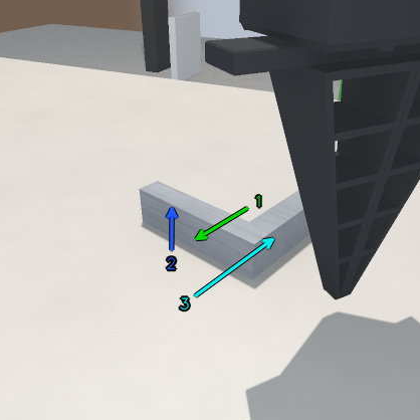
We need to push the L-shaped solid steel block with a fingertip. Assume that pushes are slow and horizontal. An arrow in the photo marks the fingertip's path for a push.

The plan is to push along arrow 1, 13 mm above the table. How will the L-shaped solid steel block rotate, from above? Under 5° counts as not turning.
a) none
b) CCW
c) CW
b
